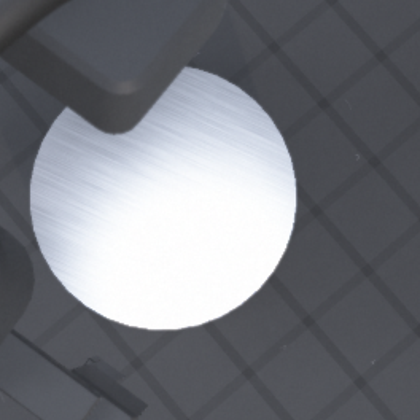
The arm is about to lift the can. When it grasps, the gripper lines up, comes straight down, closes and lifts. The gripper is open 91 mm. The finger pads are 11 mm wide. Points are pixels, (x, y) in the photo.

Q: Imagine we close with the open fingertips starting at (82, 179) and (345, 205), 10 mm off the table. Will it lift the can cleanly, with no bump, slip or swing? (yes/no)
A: no
